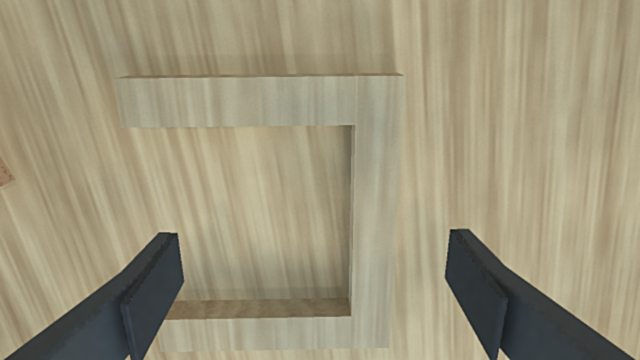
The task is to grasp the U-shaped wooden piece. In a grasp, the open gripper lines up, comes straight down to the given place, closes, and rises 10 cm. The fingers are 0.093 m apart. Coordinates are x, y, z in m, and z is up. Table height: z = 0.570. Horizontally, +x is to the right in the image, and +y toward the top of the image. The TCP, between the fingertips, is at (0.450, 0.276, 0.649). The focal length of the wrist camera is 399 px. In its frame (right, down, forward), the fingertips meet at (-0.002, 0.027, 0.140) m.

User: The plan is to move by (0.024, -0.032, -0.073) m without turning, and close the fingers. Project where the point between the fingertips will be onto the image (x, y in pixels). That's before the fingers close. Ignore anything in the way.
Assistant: (358, 239)

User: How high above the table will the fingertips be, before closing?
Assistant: 0.006 m

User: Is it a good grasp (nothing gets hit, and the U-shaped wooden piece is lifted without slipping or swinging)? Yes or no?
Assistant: Yes

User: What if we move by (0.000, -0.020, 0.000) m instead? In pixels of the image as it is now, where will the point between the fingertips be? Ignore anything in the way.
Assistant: (315, 303)

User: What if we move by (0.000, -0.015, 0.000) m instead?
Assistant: (314, 291)
